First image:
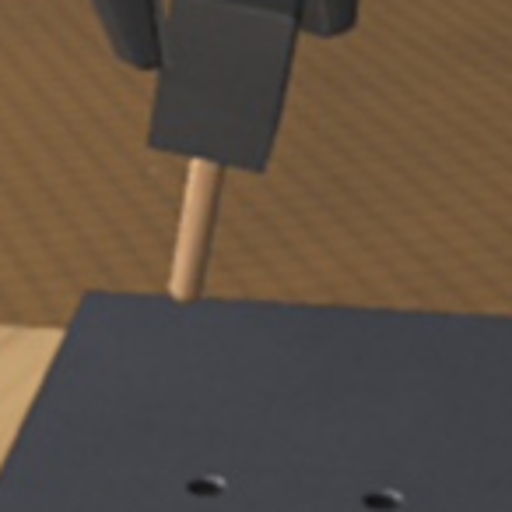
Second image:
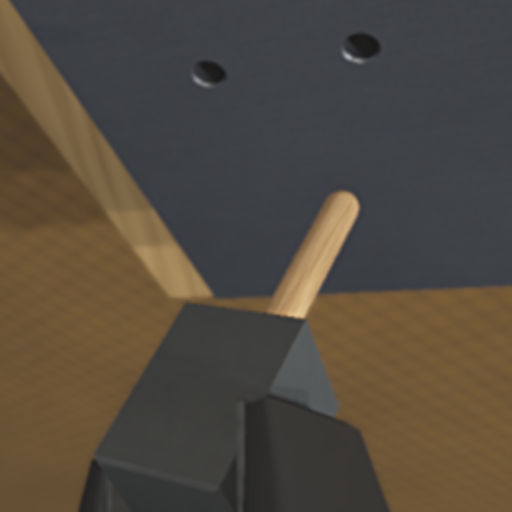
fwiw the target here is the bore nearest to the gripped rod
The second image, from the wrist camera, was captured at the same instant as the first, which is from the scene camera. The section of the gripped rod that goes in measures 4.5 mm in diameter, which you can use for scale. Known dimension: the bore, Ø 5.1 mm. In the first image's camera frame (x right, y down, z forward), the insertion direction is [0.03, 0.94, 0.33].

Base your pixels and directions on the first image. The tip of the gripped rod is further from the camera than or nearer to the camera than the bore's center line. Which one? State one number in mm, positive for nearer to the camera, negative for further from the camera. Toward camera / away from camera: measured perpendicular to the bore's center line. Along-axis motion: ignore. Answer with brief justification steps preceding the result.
The first image: tip at (184, 299), bore at (206, 486)
The second image: tip at (346, 196), bore at (360, 48)
Let g be the gap along the axis, d the offset away from the first image's camera, and s the offset to the right in the first image
s ≈ -2.7 mm
In the first image it looks 24.9 mm out along the axis: 0.88 g + 0.48 d = 24.9
In the second image it looks 1.8 mm across the axis (right is positive): 0.53 d - 0.85 s = 1.8
Solving: g = 28.8 mm, d = -0.9 mm
So: 0.9

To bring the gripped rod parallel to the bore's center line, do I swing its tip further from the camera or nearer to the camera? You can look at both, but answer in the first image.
nearer

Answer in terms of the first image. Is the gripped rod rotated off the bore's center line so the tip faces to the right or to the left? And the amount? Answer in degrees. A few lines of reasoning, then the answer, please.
Tip at (184, 299)
30 mm back along its center line: (218, 111)
If it were straight, that would be at (182, 89)
The difference has a component of 35.7 px to the right
At about 7.67 px/mm, that's 35.7 / 7.67 = 4.7 mm
Its tail end leans asin(4.7 / 30) = 9° that way, so its tip points to the left
So: 9° left

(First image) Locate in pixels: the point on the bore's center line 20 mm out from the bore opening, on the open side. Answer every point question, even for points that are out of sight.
(205, 356)

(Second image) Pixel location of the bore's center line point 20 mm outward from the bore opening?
(341, 153)

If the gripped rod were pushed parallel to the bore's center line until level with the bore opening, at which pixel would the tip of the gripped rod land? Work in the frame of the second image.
(375, 37)

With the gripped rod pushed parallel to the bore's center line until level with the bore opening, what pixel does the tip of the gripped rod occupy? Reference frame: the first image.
(186, 490)
